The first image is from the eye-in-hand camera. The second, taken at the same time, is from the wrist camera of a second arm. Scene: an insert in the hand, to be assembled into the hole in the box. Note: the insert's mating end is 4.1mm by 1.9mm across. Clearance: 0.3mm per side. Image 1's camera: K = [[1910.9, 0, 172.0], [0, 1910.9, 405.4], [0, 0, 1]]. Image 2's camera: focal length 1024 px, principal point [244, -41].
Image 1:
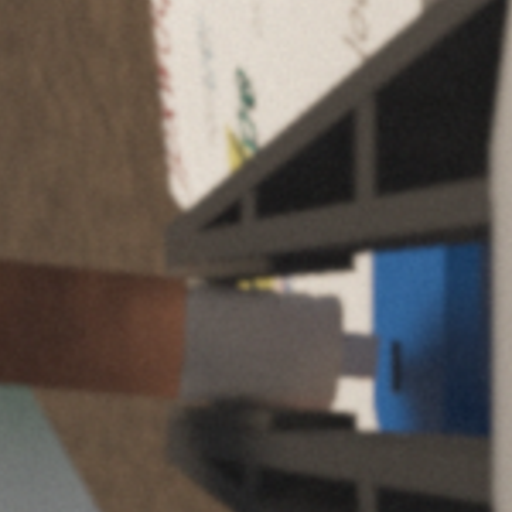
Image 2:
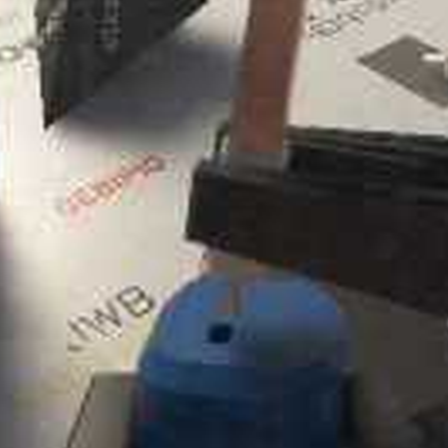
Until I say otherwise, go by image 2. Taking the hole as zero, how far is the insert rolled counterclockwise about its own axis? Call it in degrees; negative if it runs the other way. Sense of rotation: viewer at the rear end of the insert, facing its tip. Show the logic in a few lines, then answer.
Across its tip, its midline runs from [221, 307] to [238, 311]
Matched to the hole, that would run from [221, 307] to [238, 311]
So it's rolled about 0°
Final answer: 0
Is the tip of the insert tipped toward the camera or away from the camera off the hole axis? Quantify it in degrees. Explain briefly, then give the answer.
If it were straight, the insert would be seen about 65° from end-on
It's seen about 70° from end-on
Its rear end leans 70 - 65 = 5° away from the camera, so its tip points toward the camera
Final answer: Toward, 5 deg
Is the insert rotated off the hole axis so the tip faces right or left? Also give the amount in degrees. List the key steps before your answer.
Tip at [230, 309]
30 mm back along its center line: [274, 36]
If it were straight, that would be at [236, 35]
The difference has a component of 38.5 px right
At about 9.4 px/mm, that's 38.5 / 9.4 = 4.1 mm
Its rear end leans asin(4.1 / 30) = 8° that way, so its tip points left
Final answer: Left, 8 deg
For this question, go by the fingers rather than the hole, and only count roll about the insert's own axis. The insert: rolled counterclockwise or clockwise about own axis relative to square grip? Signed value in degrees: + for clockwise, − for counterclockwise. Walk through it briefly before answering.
Across its tip, its midline runs from [221, 307] to [238, 311]
Square in the fingers, that would run from [221, 307] to [238, 311]
So it's rolled about 0°
Final answer: 0
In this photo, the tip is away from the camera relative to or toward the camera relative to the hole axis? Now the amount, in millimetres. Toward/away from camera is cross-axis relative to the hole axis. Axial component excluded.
Away, 0.8 mm
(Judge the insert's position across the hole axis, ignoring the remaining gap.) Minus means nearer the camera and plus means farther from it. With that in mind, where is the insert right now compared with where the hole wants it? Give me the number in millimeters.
+0.8 mm
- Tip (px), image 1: [374, 357]
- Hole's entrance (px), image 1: [396, 367]
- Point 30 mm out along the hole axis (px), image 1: [55, 372]
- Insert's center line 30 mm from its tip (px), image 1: [41, 327]
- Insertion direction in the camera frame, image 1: [0.97, -0.02, 0.24]
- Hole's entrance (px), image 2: [220, 333]
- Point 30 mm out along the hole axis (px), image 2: [226, 58]
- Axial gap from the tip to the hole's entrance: 2.3 mm
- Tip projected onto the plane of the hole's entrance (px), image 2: [229, 330]
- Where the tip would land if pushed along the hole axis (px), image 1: [399, 357]
